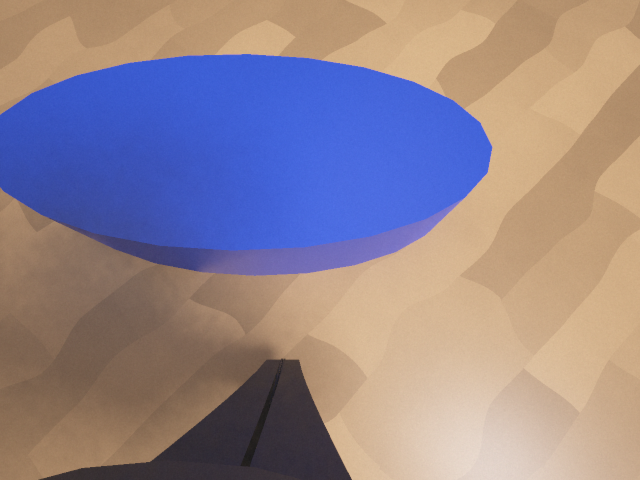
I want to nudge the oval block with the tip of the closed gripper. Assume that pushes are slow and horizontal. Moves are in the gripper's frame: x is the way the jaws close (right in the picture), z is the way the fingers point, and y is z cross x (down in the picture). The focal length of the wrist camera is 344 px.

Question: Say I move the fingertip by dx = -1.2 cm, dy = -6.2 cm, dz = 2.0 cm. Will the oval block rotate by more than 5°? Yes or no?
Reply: No
